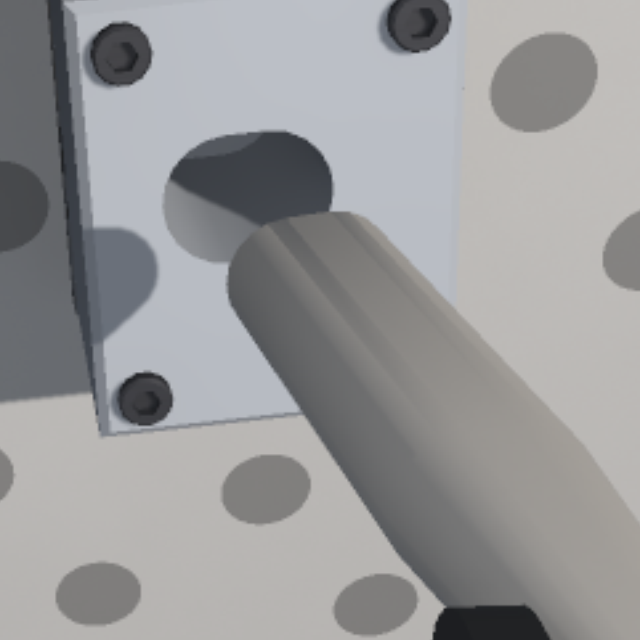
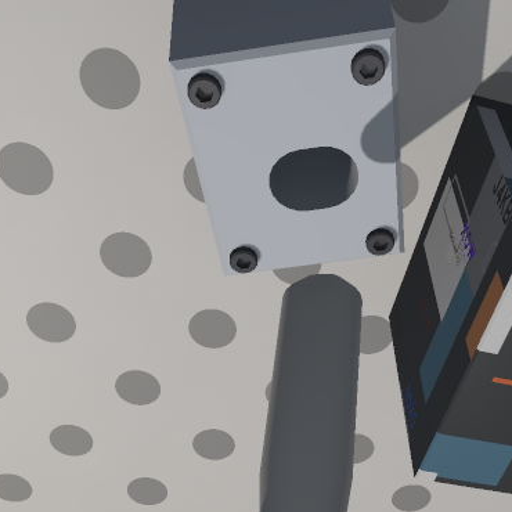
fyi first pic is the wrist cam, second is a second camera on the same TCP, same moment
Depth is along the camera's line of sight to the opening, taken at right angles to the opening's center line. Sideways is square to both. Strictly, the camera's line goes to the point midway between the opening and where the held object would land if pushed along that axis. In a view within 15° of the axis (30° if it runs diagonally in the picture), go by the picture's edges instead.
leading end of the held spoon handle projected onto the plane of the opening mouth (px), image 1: [247, 158]
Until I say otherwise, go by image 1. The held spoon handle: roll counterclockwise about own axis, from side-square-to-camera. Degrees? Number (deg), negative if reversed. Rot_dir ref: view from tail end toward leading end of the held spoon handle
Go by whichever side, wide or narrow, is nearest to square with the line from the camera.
-34
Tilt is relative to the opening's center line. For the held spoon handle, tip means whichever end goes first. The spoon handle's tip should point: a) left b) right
b
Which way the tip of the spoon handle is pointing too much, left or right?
It points too much to the left.
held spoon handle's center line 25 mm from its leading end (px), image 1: [387, 373]
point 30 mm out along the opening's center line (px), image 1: [298, 311]
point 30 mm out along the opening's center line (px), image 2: [322, 277]
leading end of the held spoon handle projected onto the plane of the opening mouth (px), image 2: [315, 198]
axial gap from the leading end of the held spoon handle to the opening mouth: 27.8 mm
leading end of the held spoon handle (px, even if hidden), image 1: [294, 257]
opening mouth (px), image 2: [313, 179]
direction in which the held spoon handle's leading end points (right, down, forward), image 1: [-0.16, -0.51, 0.84]
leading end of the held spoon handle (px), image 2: [323, 287]
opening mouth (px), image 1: [248, 198]
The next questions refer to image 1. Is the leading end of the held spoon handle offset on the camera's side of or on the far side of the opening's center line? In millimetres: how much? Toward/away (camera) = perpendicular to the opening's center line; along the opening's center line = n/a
camera's side, 4.2 mm
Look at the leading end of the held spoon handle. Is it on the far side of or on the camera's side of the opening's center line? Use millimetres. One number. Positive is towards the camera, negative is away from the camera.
+4.2
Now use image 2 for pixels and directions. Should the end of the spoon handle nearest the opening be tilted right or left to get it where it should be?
left
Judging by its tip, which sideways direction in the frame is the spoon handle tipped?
Right
